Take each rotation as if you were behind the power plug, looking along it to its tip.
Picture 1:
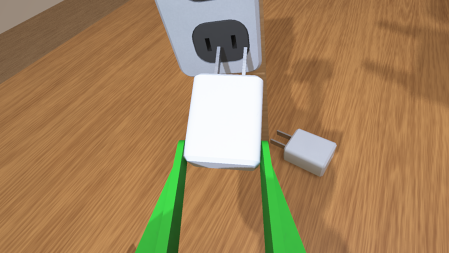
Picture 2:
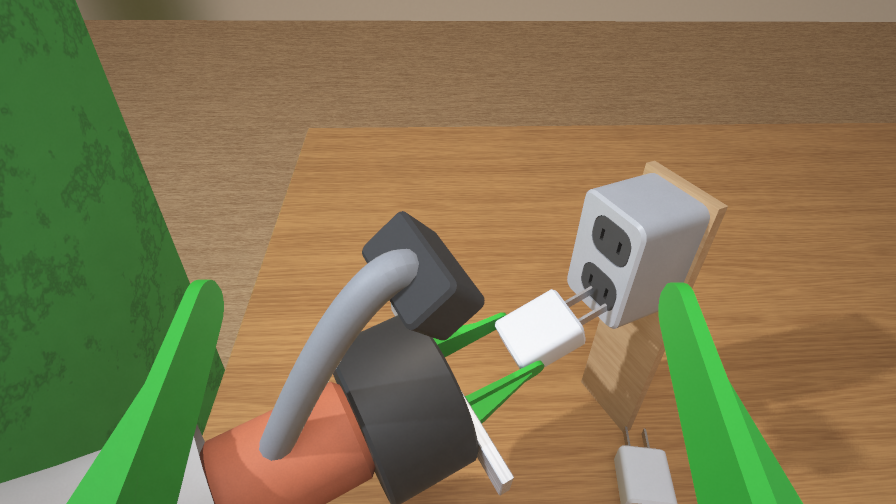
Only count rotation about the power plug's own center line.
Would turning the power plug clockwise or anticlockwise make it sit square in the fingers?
clockwise
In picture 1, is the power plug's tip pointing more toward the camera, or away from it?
away
